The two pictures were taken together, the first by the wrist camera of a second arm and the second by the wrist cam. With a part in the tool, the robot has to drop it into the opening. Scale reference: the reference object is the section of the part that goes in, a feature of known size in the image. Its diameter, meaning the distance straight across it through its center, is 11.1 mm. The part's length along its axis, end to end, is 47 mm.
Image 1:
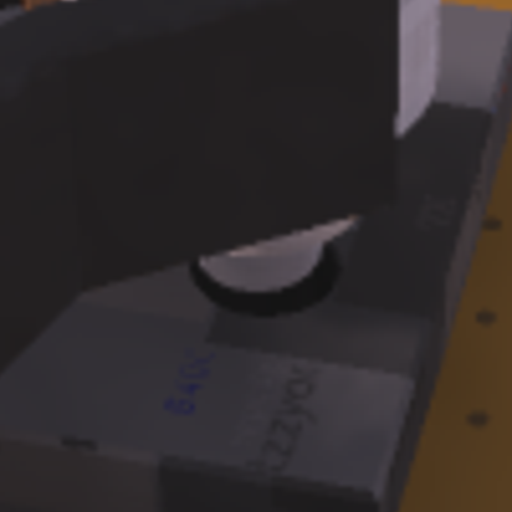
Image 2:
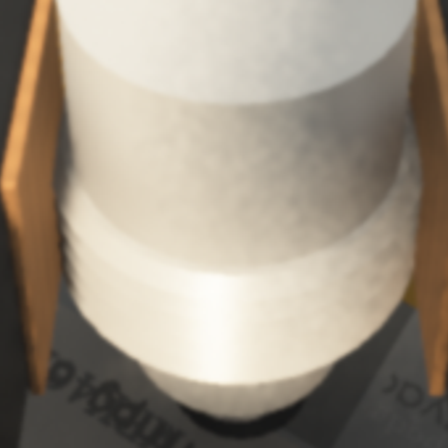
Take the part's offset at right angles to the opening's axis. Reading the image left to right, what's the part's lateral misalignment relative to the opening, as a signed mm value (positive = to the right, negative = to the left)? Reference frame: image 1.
-0.7 mm
